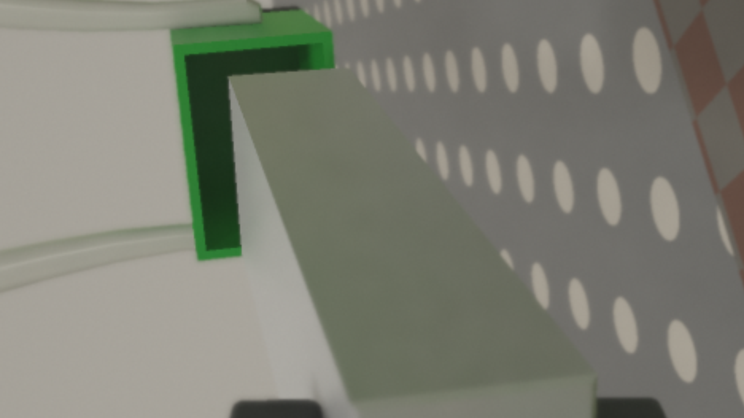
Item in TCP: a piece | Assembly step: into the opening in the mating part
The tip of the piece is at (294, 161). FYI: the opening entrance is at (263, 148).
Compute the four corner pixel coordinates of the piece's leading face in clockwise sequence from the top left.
(231, 78), (345, 70), (352, 239), (244, 250)
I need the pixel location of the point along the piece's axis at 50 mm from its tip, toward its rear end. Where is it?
(350, 284)
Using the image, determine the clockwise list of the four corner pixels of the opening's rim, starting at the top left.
(183, 54), (322, 42), (338, 236), (206, 251)
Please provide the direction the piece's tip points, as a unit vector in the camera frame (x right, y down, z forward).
[-0.19, -0.35, 0.92]
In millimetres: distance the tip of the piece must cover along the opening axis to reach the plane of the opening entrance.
Unclear when looking along the axis: roughly 0 to 15 mm. A look from the side would settle it.
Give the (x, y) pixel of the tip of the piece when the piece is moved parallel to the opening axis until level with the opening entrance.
(285, 146)
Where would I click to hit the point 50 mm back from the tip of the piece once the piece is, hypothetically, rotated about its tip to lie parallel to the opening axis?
(343, 250)
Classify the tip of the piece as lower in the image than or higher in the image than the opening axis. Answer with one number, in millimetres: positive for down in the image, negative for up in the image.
-0.1
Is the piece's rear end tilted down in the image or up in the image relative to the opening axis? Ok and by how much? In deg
down, 5 degrees
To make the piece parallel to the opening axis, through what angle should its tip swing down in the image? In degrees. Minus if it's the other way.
5
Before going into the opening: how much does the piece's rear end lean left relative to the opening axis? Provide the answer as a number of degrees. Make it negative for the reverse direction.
-1
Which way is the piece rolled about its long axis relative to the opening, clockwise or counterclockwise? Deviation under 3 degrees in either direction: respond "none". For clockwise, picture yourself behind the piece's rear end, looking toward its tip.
none
